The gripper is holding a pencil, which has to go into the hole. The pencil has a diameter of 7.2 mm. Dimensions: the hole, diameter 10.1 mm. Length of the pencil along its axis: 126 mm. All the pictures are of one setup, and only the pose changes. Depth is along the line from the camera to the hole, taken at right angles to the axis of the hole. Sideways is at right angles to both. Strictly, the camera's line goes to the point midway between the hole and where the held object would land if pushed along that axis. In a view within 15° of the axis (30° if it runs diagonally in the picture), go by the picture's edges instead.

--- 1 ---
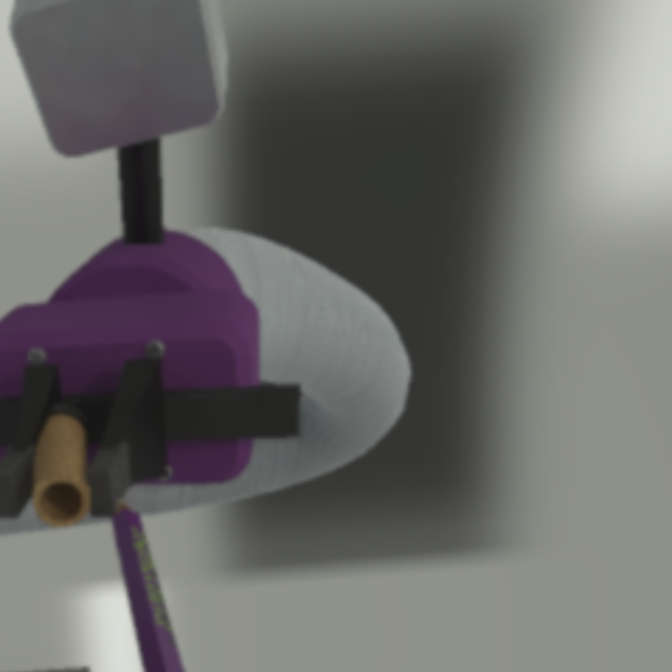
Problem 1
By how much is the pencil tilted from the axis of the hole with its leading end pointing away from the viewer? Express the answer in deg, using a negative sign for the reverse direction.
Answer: 0
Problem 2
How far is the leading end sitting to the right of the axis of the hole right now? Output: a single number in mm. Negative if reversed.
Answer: 13.6
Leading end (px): [120, 500]

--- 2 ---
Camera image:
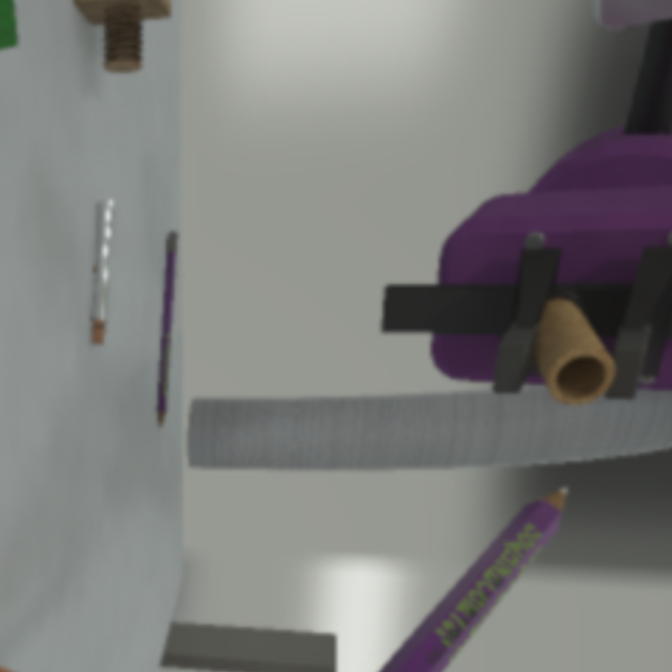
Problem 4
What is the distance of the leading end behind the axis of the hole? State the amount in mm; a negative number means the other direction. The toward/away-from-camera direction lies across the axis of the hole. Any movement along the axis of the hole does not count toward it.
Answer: 0.5
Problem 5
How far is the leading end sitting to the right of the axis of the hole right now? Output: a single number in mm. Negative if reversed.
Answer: -11.0
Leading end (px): [564, 489]

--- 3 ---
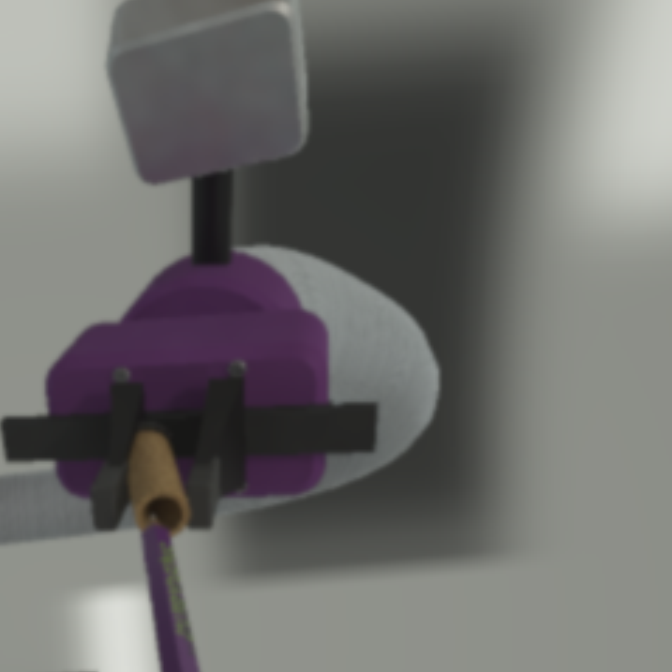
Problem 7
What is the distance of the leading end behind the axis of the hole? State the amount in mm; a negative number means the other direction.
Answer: -4.8
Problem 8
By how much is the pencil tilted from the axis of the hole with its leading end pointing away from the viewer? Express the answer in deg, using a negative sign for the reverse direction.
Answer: 2
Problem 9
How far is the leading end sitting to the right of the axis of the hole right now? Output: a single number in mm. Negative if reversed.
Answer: -2.6
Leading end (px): [151, 517]

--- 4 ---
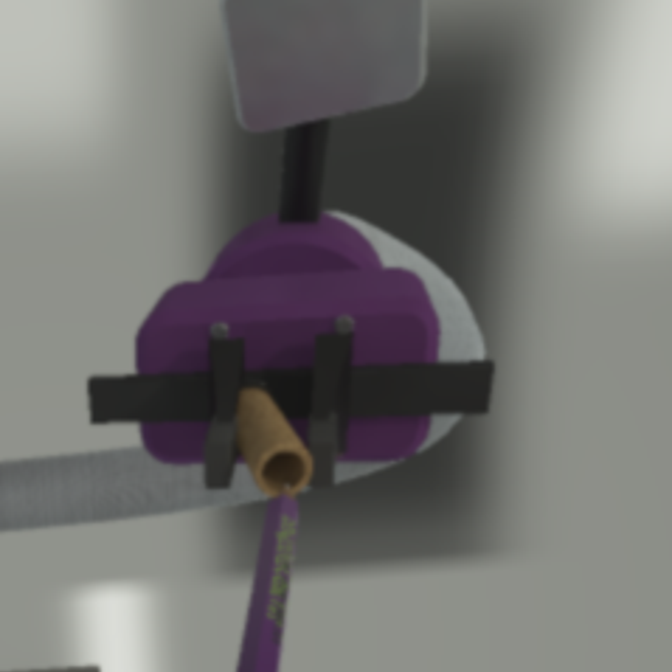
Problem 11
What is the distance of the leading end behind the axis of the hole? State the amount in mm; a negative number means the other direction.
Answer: -1.0
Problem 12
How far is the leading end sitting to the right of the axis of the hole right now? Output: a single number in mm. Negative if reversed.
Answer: -0.9
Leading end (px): [286, 485]

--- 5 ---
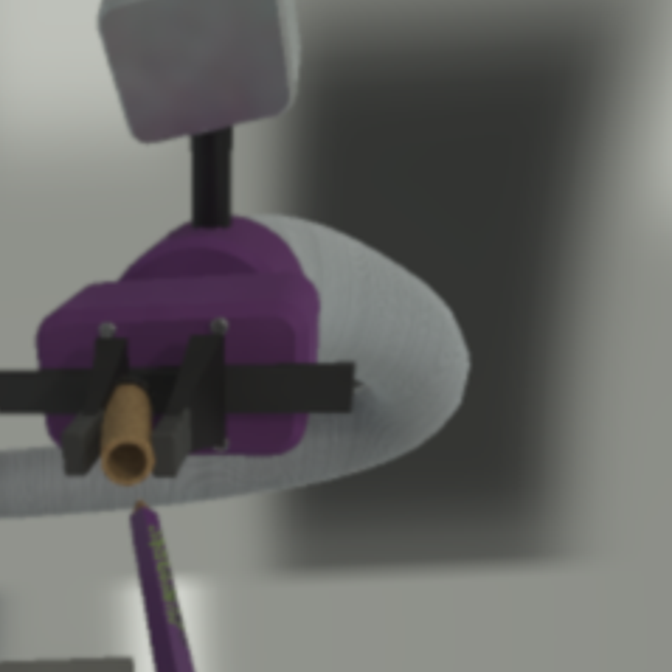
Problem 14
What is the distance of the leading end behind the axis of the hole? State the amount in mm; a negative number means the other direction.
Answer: -0.1
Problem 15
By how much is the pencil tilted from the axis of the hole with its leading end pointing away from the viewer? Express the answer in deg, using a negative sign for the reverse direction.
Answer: 0
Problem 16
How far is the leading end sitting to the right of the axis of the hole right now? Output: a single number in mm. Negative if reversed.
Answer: 2.7
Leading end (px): [139, 498]

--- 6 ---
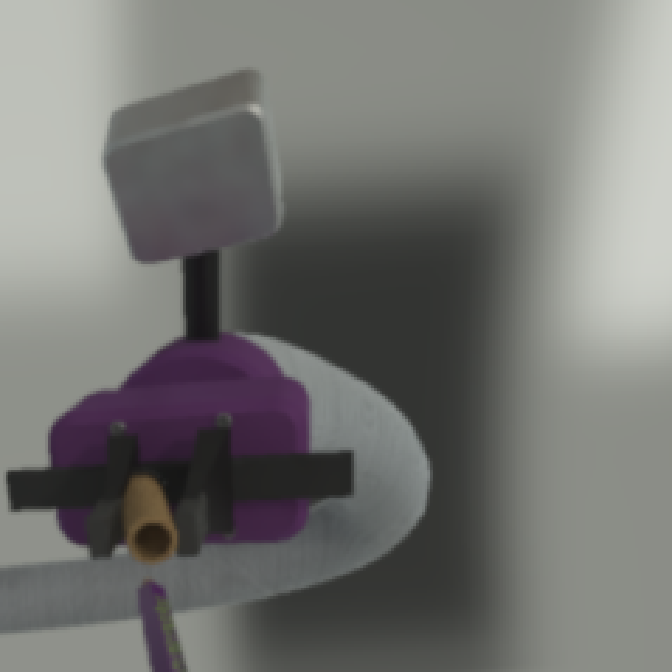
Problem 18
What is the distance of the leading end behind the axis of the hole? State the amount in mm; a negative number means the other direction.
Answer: 0.8
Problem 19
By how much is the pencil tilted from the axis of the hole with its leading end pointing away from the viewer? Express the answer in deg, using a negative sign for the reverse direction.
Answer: 2
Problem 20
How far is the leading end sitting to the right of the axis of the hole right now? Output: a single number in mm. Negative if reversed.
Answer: -3.5
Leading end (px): [146, 578]

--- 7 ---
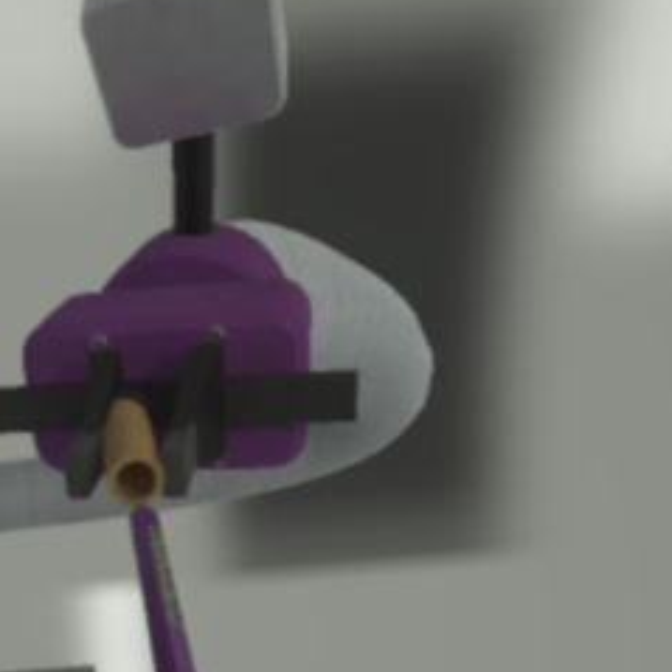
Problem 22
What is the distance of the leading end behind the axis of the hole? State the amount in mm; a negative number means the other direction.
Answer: 0.0
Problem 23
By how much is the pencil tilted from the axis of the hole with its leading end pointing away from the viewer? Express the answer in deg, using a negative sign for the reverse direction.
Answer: 0
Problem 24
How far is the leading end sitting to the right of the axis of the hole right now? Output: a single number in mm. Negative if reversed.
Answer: 0.0
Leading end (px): [139, 498]

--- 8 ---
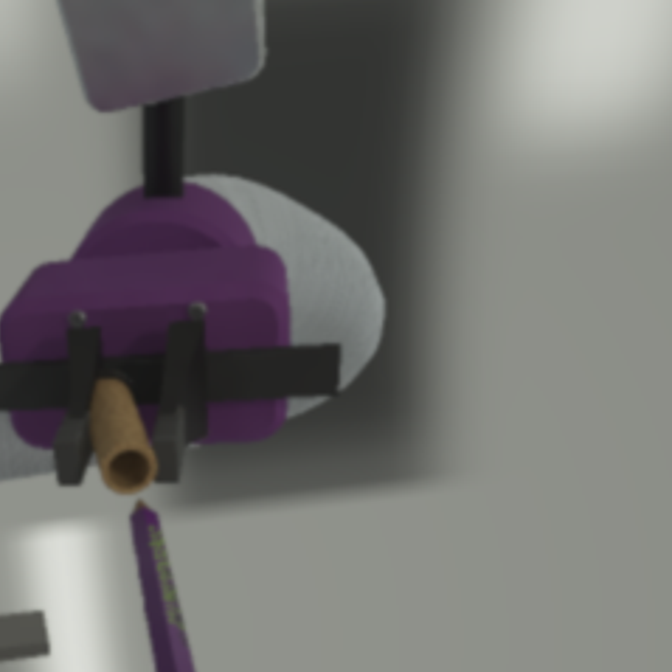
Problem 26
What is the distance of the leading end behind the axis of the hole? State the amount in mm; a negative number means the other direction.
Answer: 2.9
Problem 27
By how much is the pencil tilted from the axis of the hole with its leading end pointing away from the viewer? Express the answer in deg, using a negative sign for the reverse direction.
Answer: 5
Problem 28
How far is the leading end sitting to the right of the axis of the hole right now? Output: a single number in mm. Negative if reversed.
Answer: 0.2
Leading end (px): [139, 498]
